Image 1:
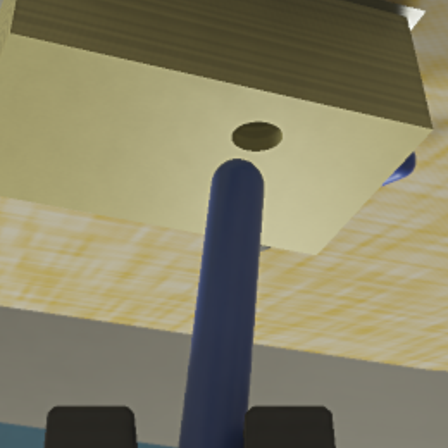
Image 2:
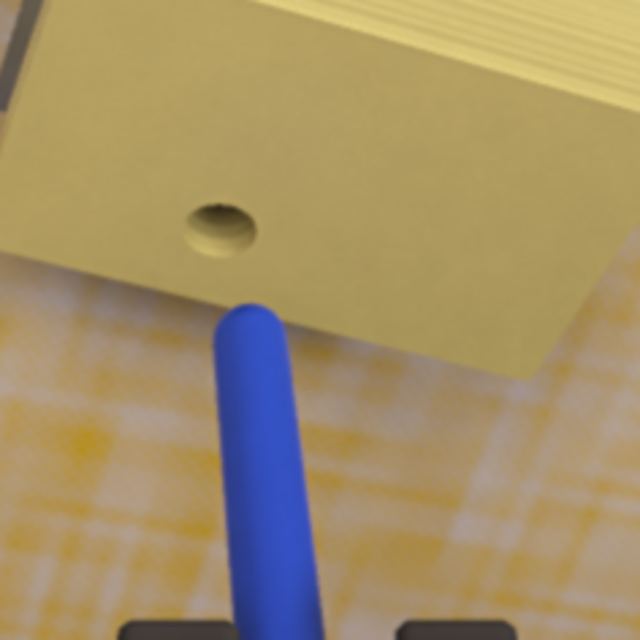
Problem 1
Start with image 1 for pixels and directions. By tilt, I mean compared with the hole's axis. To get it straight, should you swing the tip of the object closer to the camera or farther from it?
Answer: closer
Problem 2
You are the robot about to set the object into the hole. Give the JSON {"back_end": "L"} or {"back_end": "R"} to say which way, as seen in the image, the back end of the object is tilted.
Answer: {"back_end": "L"}
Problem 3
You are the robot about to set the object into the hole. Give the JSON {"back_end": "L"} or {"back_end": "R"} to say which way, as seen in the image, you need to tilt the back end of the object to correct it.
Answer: {"back_end": "R"}
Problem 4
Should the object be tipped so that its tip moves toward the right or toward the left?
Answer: Its tip should move toward the left.
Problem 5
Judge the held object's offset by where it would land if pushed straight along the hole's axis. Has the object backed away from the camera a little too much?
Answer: No
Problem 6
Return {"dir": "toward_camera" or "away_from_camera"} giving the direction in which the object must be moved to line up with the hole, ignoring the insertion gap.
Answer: {"dir": "away_from_camera"}
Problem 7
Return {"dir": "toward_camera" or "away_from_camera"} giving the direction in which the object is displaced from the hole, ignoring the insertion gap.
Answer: {"dir": "toward_camera"}
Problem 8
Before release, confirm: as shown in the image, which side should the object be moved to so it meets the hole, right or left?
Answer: Right
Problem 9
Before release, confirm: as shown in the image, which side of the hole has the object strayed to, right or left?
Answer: Left
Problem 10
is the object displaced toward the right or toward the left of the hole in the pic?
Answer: toward the left
